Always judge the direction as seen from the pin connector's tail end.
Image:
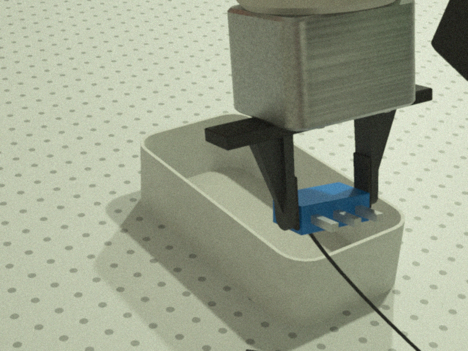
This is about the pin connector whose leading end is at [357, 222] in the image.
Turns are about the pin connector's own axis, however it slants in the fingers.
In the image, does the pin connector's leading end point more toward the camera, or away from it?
toward
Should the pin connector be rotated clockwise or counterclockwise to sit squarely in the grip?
clockwise
